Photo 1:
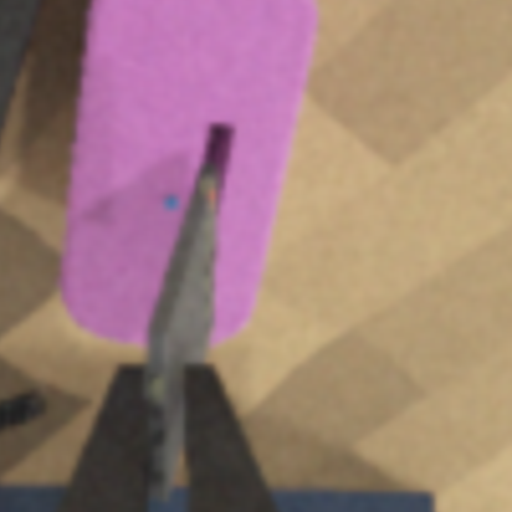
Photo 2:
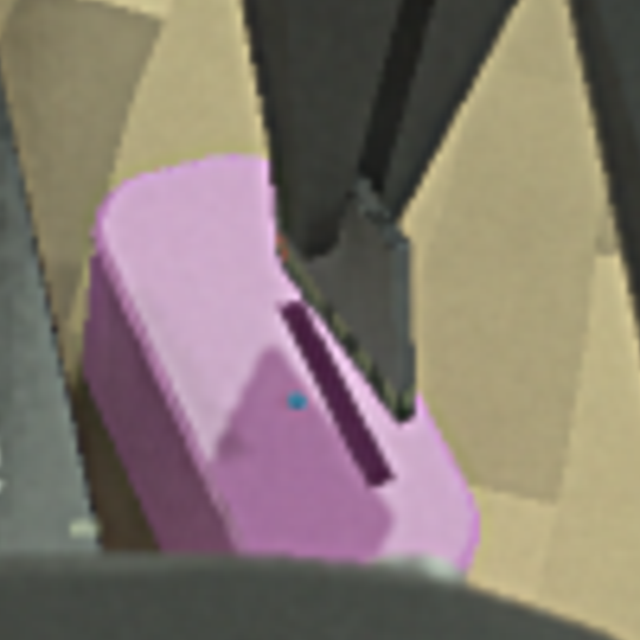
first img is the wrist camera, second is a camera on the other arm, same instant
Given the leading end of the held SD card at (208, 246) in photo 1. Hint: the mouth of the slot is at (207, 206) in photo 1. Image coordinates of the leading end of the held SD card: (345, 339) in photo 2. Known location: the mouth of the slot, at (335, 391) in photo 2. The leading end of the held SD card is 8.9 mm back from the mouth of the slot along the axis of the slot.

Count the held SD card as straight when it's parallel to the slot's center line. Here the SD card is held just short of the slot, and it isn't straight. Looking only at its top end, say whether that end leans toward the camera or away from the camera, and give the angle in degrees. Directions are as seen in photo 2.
Toward the camera, 5.7°
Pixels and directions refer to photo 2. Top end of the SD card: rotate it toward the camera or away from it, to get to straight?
Away
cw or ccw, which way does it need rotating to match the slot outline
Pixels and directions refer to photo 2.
cw
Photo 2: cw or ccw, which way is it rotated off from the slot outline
ccw
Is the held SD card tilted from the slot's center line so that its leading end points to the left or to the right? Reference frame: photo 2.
Right
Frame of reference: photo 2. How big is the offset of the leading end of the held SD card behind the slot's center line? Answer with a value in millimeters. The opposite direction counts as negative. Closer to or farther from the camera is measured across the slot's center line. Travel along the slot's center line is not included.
0.3
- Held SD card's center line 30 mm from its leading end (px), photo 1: (160, 409)
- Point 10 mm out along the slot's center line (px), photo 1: (207, 254)
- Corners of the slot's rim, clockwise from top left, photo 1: (209, 121), (236, 125), (205, 283), (180, 281)
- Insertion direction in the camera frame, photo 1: [0.02, -0.76, 0.64]
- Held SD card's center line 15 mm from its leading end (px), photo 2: (340, 259)
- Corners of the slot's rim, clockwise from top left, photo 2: (275, 305), (303, 298), (397, 480), (368, 488)
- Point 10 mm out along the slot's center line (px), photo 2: (347, 336)
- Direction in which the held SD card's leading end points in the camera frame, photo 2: [0.16, 0.55, 0.82]
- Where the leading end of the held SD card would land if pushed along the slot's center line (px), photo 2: (333, 388)
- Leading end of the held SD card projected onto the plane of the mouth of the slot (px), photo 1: (207, 203)
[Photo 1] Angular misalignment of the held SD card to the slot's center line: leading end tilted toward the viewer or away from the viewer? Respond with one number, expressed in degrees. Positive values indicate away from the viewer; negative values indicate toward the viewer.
1.8
